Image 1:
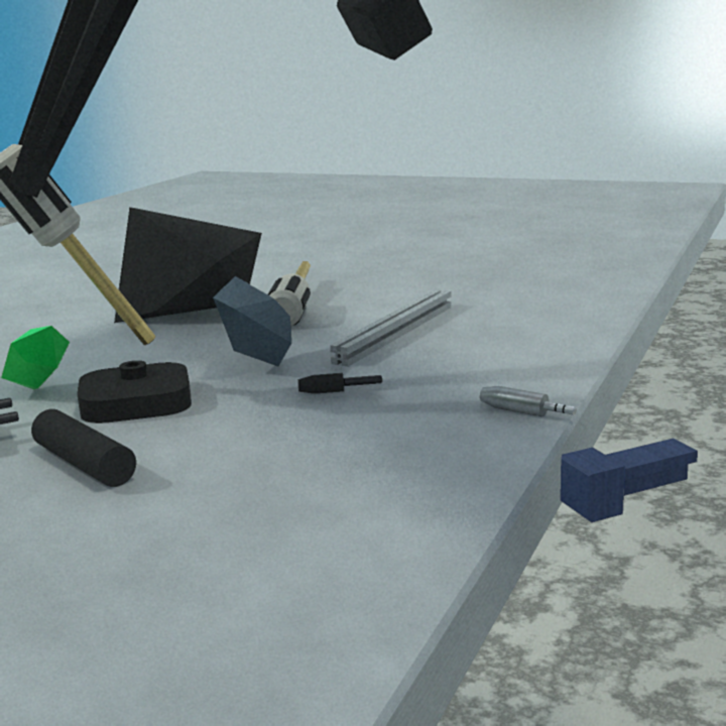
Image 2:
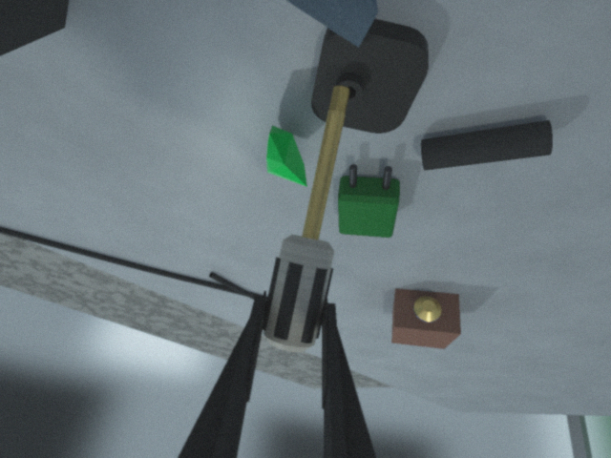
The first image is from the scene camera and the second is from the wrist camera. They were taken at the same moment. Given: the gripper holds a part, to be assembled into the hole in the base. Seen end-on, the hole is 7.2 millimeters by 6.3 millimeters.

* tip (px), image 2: [342, 88]
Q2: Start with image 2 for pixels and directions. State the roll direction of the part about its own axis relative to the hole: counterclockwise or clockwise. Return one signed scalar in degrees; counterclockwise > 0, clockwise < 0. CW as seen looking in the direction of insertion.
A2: 14
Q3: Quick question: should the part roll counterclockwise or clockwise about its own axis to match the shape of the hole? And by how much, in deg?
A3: 14 deg clockwise
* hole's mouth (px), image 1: [132, 364]
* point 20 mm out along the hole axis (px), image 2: [344, 126]
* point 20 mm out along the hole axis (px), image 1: [127, 323]
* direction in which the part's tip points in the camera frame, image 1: [0.54, 0.76, 0.37]
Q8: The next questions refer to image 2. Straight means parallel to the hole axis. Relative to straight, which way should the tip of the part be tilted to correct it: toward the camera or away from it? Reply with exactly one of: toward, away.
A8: away
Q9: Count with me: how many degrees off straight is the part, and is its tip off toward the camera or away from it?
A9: 31 degrees, toward the camera.
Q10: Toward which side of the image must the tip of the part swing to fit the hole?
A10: Left
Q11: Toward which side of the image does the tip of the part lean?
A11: Right
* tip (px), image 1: [150, 341]
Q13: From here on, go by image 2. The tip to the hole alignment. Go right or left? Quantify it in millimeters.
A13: 2.9 mm right
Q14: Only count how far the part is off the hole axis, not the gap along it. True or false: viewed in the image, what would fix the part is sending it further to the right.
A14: True
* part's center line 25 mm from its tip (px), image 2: [328, 150]
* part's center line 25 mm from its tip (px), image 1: [116, 299]
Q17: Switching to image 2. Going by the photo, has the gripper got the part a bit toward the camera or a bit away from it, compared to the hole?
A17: A bit toward the camera, 9.5 mm.
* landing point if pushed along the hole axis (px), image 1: [152, 359]
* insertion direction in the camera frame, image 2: [0.14, -0.86, 0.50]
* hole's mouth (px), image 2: [348, 92]
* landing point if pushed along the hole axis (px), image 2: [344, 73]
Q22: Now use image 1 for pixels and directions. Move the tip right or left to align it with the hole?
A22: left
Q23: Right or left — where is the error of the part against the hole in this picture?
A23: Right
